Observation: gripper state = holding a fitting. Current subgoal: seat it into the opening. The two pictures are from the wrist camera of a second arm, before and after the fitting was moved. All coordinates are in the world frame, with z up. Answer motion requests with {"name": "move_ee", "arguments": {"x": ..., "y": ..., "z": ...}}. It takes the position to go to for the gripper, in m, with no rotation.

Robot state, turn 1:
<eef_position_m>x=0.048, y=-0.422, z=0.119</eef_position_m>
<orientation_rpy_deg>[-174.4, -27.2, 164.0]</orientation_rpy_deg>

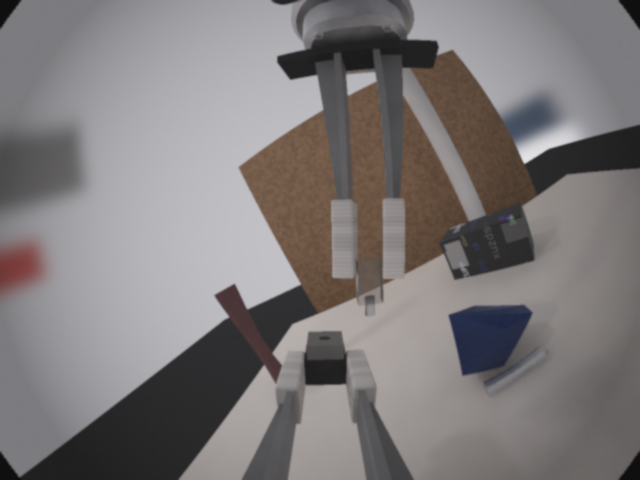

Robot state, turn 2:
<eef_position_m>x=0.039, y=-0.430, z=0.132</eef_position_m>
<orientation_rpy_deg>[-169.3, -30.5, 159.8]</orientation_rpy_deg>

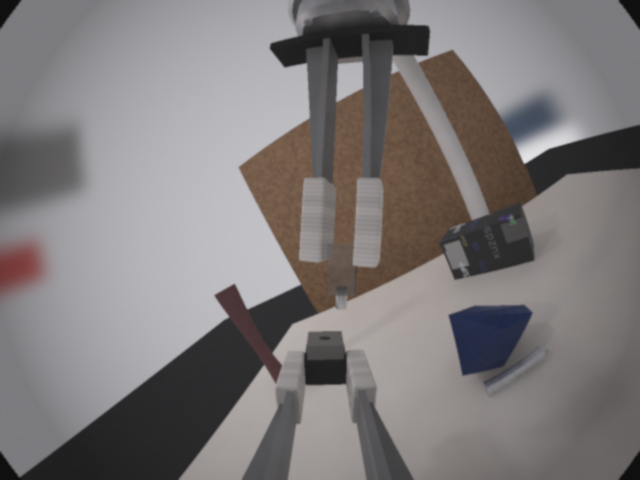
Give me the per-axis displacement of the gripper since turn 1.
x=-0.009, y=-0.008, z=0.013
